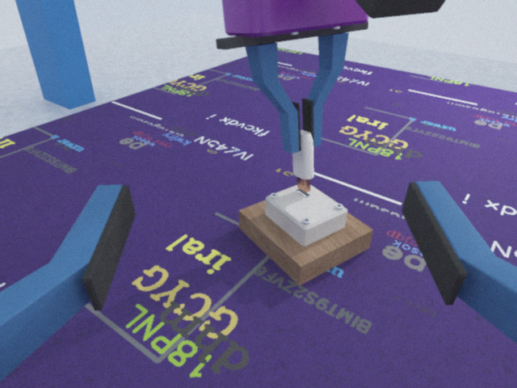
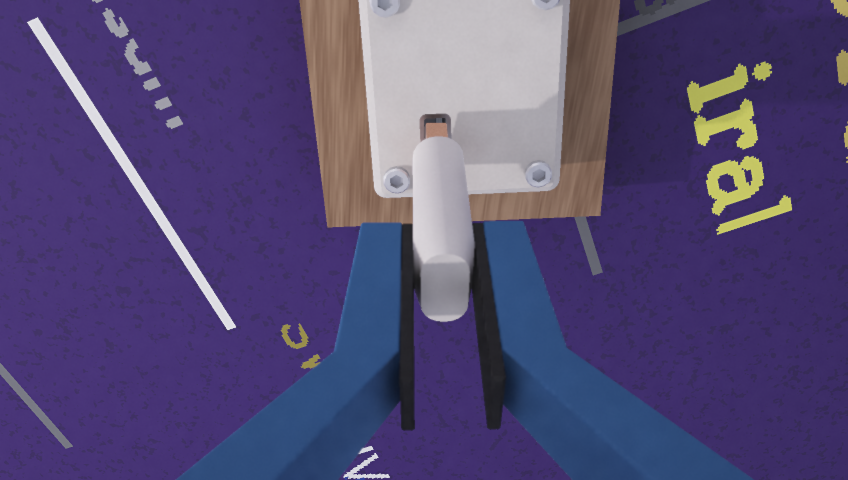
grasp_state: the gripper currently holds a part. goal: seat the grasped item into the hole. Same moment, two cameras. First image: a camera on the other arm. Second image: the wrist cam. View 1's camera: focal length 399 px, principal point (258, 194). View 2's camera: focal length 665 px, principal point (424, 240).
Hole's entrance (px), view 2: (436, 145)
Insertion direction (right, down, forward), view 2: [-0.01, -0.47, 0.88]
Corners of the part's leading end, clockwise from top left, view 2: (425, 122), (446, 122), (445, 170), (425, 170)
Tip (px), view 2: (435, 147)
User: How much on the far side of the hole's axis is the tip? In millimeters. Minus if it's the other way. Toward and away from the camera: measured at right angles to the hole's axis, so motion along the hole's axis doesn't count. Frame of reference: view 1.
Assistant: -0.5
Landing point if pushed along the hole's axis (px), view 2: (435, 142)
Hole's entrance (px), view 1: (302, 192)
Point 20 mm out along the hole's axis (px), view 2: (438, 179)
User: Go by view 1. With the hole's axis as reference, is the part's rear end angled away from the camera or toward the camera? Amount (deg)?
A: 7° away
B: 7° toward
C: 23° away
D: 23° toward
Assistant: A
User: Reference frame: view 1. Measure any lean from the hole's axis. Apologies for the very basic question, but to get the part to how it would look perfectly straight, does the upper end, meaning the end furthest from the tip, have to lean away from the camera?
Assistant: No
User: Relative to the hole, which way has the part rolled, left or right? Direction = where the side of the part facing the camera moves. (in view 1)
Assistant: Left
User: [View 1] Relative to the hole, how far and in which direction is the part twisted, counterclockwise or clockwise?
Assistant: It's twisted 2° clockwise.
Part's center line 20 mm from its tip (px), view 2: (439, 197)
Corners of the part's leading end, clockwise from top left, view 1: (297, 187), (301, 186), (310, 191), (306, 192)
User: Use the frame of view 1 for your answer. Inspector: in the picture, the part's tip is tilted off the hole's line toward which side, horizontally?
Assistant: Right
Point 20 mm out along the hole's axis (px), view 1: (304, 170)
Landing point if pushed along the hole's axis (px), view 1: (303, 193)
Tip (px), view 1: (303, 189)
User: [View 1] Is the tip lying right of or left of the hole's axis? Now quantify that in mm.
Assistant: Right, 0.5 mm
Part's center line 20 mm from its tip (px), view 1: (303, 166)
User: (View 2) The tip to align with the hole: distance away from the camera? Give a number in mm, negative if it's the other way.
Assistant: 0.7
